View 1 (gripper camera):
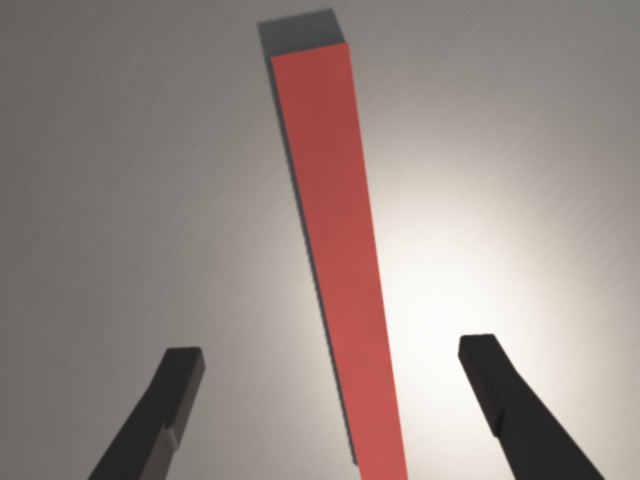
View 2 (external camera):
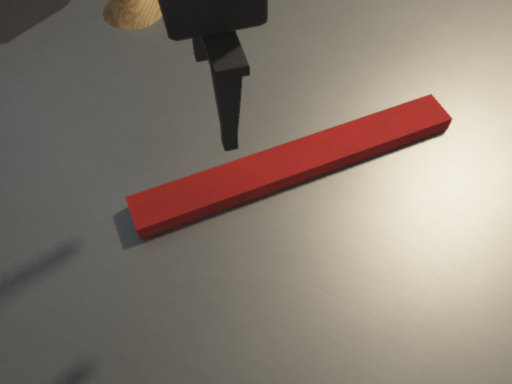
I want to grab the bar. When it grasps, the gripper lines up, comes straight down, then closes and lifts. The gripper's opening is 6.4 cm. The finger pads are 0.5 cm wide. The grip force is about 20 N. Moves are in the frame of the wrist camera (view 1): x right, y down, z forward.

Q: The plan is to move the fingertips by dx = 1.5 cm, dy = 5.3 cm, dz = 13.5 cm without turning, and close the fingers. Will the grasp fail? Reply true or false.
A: false

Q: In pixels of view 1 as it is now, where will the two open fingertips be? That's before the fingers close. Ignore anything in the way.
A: (294, 382) and (406, 377)

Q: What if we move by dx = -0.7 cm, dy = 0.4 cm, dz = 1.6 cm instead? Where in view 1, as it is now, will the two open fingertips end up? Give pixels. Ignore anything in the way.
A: (196, 354) and (416, 344)

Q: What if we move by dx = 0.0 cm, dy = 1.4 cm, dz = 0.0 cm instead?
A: (204, 412) and (457, 400)

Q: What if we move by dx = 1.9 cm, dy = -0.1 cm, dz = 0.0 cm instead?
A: (279, 354) and (532, 343)

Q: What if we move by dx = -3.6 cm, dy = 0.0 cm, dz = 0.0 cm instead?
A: (60, 357) and (312, 345)

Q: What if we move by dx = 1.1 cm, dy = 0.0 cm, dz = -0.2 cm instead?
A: (246, 359) and (503, 347)
